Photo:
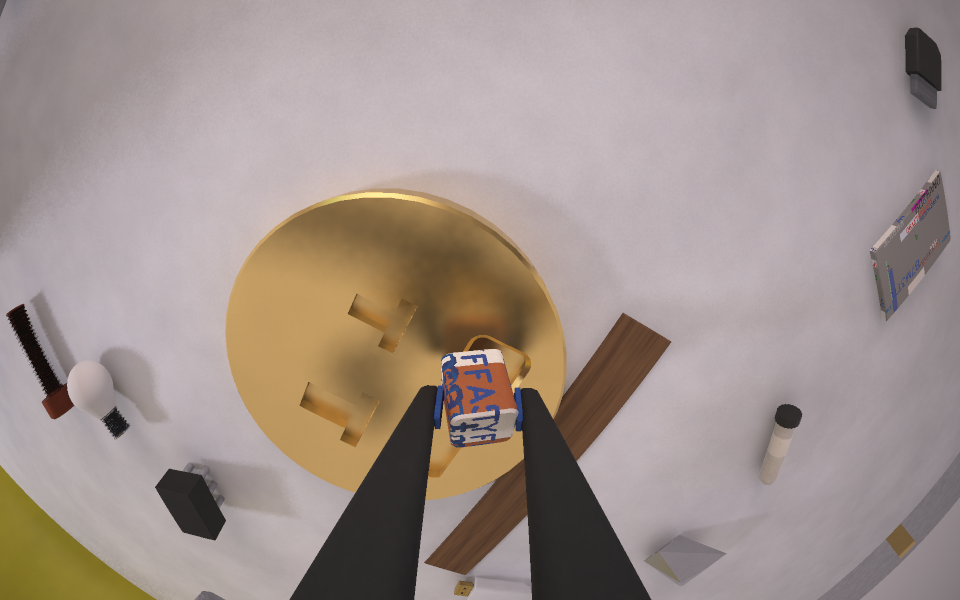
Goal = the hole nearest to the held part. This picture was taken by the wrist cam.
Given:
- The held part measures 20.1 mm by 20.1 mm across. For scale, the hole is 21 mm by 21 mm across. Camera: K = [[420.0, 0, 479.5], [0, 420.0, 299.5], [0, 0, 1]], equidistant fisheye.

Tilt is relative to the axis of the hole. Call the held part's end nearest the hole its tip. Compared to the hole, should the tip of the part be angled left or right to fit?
Right.
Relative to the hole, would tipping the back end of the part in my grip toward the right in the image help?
No
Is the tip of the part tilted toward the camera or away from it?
toward
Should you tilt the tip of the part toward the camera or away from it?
away
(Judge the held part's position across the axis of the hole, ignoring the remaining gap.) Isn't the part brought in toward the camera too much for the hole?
Yes
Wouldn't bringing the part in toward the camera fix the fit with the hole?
No
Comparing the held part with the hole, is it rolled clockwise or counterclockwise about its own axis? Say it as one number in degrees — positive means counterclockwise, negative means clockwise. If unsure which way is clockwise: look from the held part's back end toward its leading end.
28
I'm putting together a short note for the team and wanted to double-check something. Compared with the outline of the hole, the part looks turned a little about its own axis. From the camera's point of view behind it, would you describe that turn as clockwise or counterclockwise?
Counterclockwise
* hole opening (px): [489, 371]
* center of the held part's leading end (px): [470, 368]
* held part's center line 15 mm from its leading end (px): [478, 405]
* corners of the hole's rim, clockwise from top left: [478, 336], [530, 361], [500, 404], [450, 381]
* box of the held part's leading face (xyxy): [443, 348, 499, 386]
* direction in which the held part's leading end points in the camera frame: [-0.18, -0.68, 0.71]
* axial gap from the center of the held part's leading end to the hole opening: 7 mm
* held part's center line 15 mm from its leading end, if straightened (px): [470, 392]
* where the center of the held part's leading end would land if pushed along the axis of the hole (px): [470, 358]
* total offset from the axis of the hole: 9 mm
